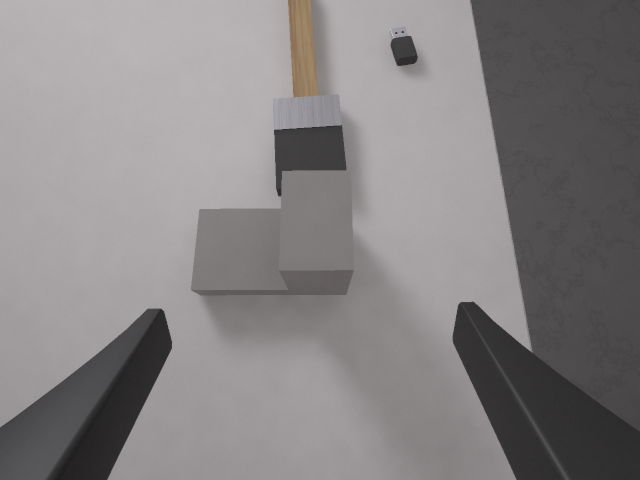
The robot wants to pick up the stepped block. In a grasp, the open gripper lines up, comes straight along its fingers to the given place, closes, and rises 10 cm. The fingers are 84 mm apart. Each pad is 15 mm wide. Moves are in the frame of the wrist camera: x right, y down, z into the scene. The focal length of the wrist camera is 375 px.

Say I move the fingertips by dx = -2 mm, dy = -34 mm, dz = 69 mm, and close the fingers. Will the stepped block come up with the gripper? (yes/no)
no
